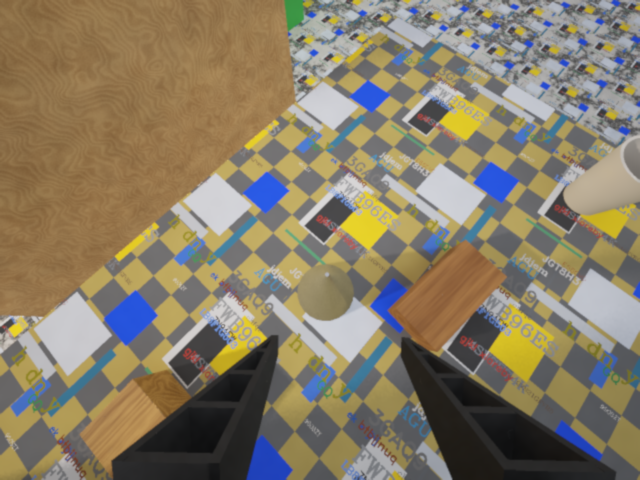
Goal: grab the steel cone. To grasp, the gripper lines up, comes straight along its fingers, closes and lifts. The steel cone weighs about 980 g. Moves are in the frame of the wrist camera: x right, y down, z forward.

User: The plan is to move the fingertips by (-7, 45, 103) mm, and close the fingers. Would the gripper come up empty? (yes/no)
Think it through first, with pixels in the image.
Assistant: Open fingertips: (287, 350) and (361, 351)
Their height above the table: 36 mm
Way in: clear.
Between the pads: nothing. They close 44 mm to the side of it.
Answer: yes

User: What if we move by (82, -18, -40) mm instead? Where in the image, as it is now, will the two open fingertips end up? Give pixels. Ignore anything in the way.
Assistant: (453, 340) and (619, 342)

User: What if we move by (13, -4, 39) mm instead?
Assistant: (304, 318) and (403, 319)

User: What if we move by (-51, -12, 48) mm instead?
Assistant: (220, 304) and (313, 305)

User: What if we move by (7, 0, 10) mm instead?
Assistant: (291, 338) and (406, 340)

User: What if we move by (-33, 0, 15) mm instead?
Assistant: (230, 335) and (342, 337)

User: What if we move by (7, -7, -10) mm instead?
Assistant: (288, 338) and (419, 340)

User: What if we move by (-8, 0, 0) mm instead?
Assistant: (264, 344) and (386, 346)

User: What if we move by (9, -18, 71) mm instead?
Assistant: (301, 290) and (385, 291)
